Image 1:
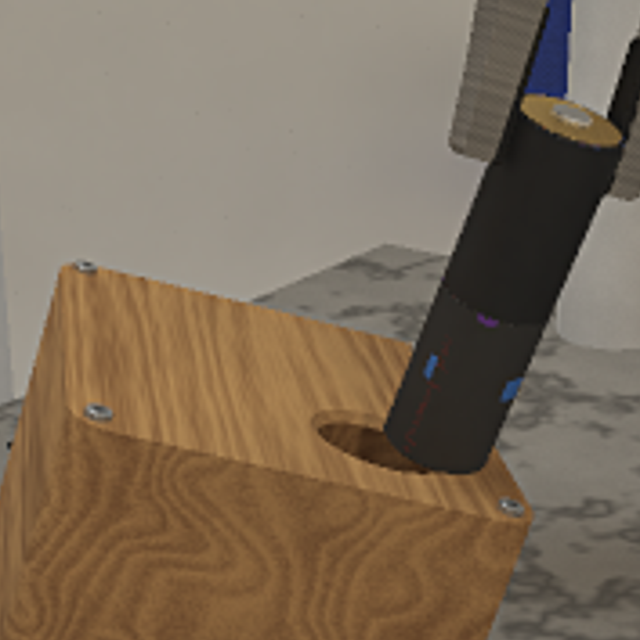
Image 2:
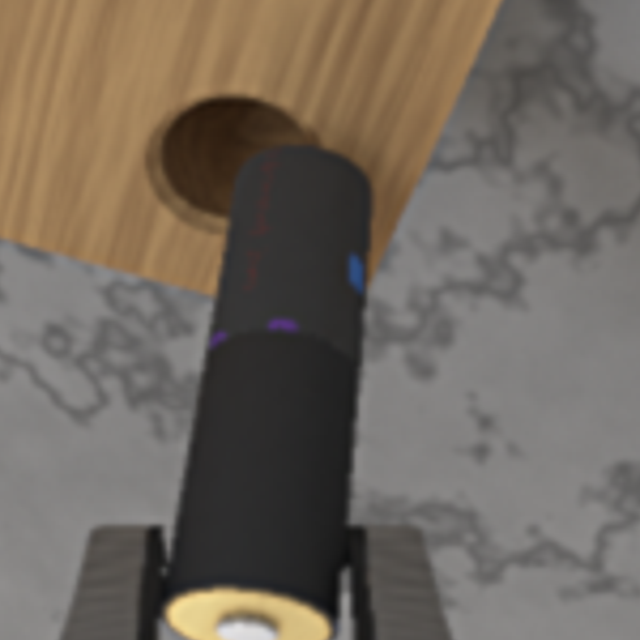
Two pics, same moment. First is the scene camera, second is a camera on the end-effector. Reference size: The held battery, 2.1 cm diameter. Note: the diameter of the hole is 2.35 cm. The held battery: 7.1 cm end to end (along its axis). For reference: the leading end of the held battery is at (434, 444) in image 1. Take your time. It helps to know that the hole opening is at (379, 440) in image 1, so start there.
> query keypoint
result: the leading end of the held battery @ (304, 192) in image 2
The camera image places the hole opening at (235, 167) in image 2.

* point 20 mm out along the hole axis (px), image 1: (412, 346)
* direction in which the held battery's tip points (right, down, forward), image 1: [-0.29, 0.83, 0.49]
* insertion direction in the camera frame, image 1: [-0.28, 0.90, 0.33]
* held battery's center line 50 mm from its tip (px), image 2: (267, 480)
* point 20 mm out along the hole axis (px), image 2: (225, 253)
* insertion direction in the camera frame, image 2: [0.06, -0.51, 0.86]
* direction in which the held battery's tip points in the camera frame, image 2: [0.12, -0.64, 0.76]
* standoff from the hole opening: 1.8 mm
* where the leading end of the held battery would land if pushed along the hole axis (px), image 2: (304, 185)
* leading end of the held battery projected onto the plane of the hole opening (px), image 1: (431, 452)
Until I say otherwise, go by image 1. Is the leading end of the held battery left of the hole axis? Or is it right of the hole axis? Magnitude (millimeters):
right, 10.3 mm
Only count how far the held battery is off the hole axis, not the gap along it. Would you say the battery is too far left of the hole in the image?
No
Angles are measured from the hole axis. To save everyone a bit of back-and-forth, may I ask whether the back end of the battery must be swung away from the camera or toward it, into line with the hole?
Away
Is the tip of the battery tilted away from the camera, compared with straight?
Yes
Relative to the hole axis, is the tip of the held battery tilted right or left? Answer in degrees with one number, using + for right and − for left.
-2
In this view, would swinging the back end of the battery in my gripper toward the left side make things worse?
No
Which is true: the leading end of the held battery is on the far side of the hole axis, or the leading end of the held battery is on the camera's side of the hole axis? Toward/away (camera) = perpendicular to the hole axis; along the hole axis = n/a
far side
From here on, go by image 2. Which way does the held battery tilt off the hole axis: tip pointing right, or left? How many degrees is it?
right, 3°
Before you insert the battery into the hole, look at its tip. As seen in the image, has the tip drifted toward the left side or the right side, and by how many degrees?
The right side, 3 degrees
